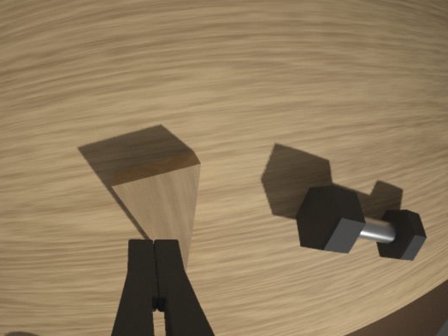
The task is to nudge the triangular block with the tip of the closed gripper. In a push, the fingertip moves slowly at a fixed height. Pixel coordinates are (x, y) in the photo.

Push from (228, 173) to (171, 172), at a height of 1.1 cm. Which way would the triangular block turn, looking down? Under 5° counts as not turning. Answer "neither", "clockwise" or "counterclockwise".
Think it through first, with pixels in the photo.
In the photo, it goes mostly left.
The center of mass is at (165, 209).
The push's line passes above the center of mass.
Pushing left, above the center of mass, turns it counterclockwise.
Answer: counterclockwise
